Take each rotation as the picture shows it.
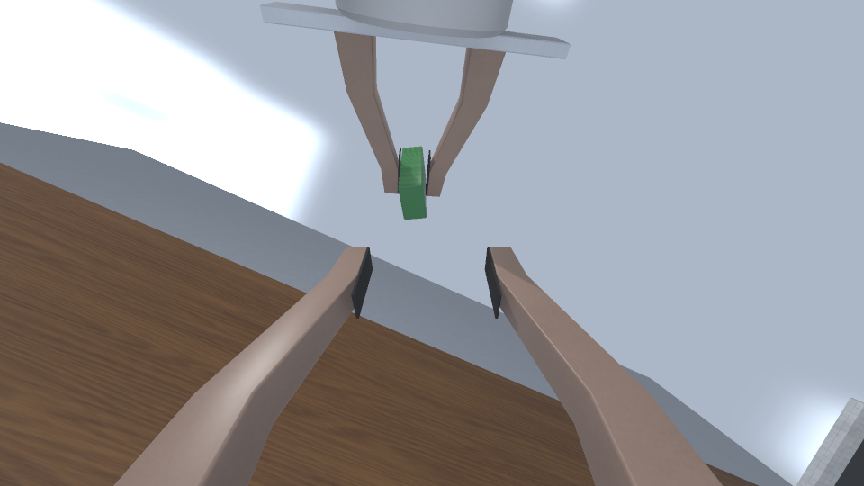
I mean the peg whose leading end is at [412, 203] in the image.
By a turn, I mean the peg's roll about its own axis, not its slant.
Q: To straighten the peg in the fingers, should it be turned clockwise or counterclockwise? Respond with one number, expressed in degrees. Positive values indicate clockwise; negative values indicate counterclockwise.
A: +10.5
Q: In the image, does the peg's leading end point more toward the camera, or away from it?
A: toward
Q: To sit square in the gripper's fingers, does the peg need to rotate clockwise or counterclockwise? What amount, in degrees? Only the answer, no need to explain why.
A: 10.5° clockwise
